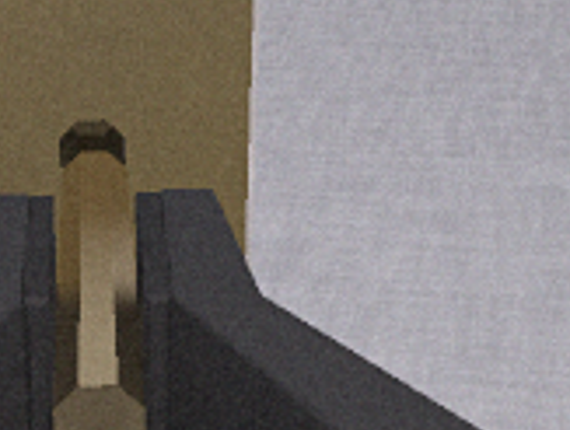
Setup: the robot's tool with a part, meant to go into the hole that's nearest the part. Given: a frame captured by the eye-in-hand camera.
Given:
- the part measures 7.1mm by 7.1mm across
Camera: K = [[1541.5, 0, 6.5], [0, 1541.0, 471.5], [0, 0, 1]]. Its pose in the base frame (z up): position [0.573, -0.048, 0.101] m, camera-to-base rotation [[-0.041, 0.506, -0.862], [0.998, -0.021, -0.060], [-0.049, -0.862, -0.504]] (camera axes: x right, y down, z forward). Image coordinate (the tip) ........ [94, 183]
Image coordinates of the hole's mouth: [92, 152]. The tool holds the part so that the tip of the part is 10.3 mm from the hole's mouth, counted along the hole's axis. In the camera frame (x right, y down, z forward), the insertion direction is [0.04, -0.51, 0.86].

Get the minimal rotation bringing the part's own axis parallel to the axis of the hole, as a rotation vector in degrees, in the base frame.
[0, 0, 0]
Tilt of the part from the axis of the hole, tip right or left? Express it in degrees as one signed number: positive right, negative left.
0
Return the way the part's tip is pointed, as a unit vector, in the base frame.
[-1.00, 0.00, 0.00]
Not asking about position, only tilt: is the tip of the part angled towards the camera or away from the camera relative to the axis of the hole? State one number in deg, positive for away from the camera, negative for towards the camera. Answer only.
0
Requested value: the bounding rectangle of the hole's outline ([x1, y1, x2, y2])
[58, 119, 125, 184]
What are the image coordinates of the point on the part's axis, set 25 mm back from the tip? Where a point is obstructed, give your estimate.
[96, 273]
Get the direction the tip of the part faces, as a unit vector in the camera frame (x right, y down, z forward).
[0.04, -0.50, 0.86]
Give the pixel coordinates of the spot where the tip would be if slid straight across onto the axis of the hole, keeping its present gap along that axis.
[92, 183]
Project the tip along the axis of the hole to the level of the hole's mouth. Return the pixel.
[94, 152]
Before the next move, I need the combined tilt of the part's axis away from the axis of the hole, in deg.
0
